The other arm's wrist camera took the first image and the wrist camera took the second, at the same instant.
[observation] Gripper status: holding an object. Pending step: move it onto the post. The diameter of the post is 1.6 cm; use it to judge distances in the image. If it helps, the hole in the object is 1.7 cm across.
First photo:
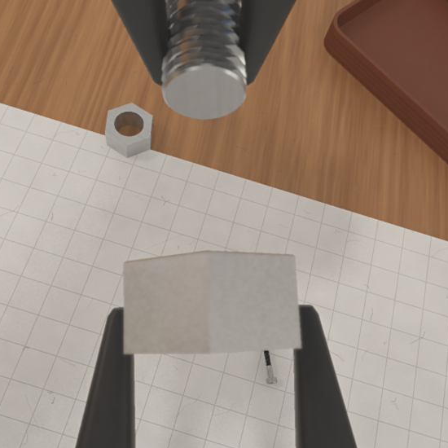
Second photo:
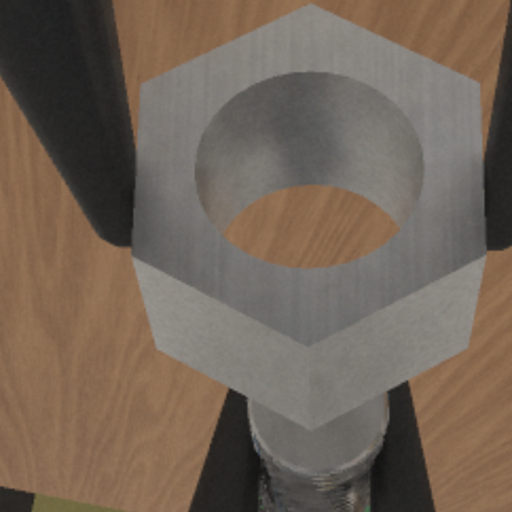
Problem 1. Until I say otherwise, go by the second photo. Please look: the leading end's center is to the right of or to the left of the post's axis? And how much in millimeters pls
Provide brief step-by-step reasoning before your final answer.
Leading end at [312, 271], post at [318, 404]
Gap along the axis ≈ 31.6 mm
Pushed straight on, it lands at [311, 387]
Its miss has a component of 7.0 px to the left
Scale that way ≈ 9.16 px/mm
Offset = 7.0 / 9.16 = 0.8 mm
Answer: 0.8 mm left
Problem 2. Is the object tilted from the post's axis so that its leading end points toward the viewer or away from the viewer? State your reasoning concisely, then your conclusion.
Leading end at [312, 271]
10 mm back along its center line: [310, 197]
If it were straight, that would be at [313, 218]
The difference has a component of 21.9 px away from the viewer
At about 12.55 px/mm, that's 21.9 / 12.55 = 1.7 mm
Its rear end leans asin(1.7 / 10) = 10° that way, so its leading end points toward the viewer
Answer: toward
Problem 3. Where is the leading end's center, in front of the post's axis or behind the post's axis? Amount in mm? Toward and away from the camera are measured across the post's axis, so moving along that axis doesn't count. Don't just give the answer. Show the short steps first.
The second photo: leading end at [312, 271], post at [318, 404]
The first photo: leading end at [210, 264], post at [204, 96]
Let g be the gap along the axis, d the offset away from the second photo's camera, and s the offset to the right in the second photo
s ≈ -0.8 mm
In the second photo it looks 10.9 mm out along the axis: 0.29 g + 0.96 d + 0.01 s = 10.9
In the first photo it looks 26.4 mm out along the axis: 0.8 g + 0.6 d + 0.02 s = 26.4
Solving: g = 31.7 mm, d = 1.8 mm
Answer: 1.8 mm behind
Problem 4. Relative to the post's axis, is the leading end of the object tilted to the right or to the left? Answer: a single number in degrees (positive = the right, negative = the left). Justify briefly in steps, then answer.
Leading end at [312, 271]
10 mm back along its center line: [310, 197]
If it were straight, that would be at [313, 218]
The difference has a component of 3.3 px to the left
At about 13.08 px/mm, that's 3.3 / 13.08 = 0.3 mm
Its rear end leans asin(0.3 / 10) = 2° that way, so its leading end points to the right
Answer: 2
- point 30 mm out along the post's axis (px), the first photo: [205, 251]
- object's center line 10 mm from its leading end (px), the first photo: [212, 325]
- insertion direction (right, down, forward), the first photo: [0.00, -0.94, 0.34]
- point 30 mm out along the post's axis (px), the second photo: [321, 299]
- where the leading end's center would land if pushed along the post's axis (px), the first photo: [208, 102]
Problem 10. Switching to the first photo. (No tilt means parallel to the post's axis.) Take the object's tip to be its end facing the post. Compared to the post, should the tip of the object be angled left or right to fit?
Right.
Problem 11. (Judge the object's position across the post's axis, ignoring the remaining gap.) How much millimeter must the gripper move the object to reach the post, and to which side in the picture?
0.8 mm to the left
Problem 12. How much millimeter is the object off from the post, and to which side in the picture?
0.8 mm to the right
